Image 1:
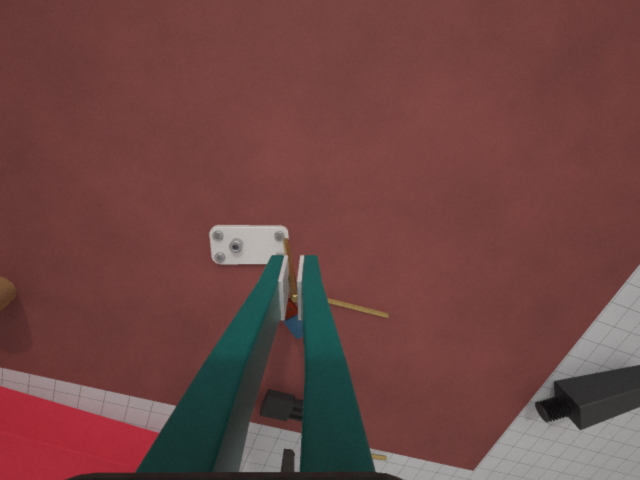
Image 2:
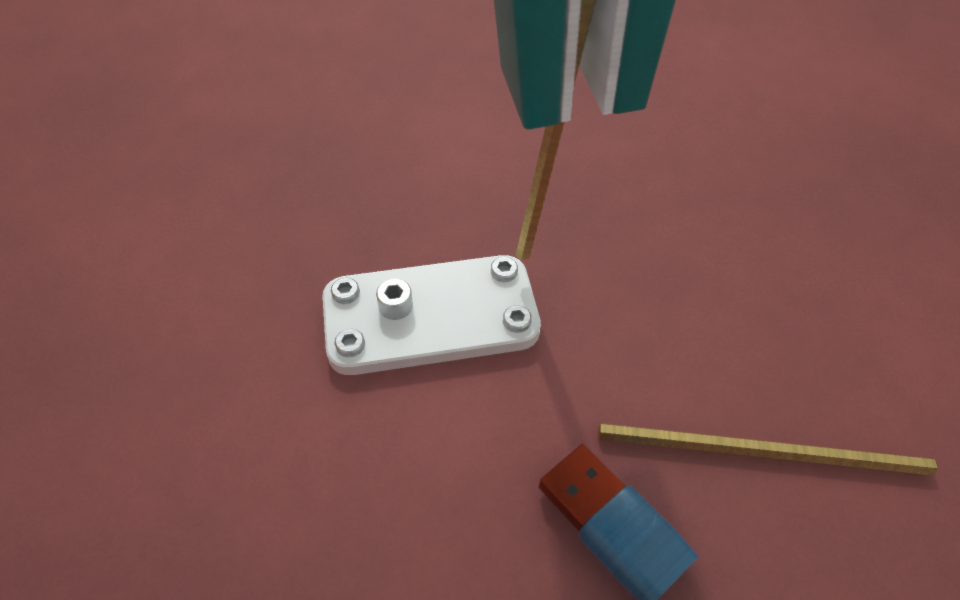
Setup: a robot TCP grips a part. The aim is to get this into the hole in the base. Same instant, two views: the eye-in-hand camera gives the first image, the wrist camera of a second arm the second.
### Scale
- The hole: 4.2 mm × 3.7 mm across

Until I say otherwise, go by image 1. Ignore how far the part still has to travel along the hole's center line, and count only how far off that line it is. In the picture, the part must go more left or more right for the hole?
More left

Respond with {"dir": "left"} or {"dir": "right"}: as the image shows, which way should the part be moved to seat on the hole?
{"dir": "left"}

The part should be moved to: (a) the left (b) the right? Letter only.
a

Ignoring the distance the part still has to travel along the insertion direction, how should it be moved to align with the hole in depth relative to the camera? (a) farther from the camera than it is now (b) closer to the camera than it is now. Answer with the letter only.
a

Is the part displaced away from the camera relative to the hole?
No

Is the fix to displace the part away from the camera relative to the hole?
Yes

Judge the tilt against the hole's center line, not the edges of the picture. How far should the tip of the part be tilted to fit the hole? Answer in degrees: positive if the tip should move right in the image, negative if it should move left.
+5°

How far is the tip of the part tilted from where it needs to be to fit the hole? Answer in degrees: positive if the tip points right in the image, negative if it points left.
-5°

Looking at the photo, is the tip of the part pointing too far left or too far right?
It's pointing too far left.

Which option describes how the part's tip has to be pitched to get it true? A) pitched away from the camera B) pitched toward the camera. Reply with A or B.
B

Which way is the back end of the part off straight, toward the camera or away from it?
Toward the camera, by 2°.

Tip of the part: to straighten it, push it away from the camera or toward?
Toward
